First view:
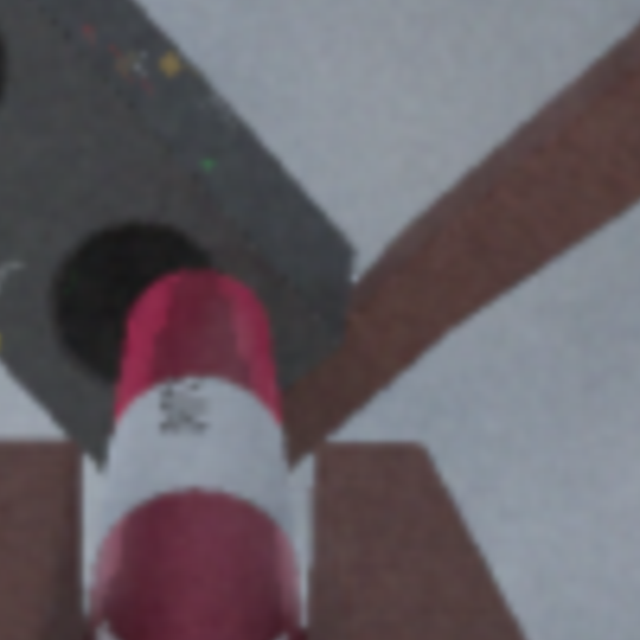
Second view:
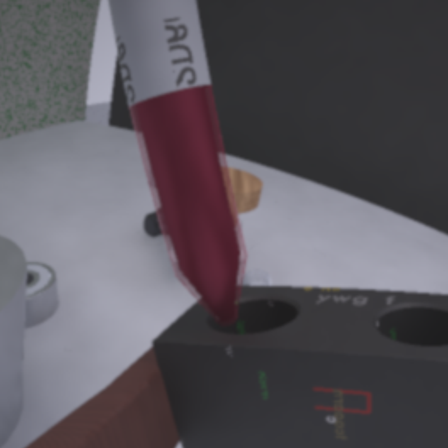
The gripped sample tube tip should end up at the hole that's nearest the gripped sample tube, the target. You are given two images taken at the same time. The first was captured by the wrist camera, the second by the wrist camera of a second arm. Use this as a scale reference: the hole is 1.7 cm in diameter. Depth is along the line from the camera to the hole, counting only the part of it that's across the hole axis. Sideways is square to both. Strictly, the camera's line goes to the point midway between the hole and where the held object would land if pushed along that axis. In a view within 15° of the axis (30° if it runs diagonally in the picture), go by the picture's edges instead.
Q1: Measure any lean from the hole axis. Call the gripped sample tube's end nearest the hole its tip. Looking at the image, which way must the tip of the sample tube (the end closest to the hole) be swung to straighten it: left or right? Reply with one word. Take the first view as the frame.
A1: right

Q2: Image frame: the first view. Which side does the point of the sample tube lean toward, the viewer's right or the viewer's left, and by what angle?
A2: The viewer's left, 6°

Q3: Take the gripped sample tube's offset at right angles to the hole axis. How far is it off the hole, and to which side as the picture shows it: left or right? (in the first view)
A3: 4.9 mm to the right

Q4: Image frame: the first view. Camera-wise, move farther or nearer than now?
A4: Farther
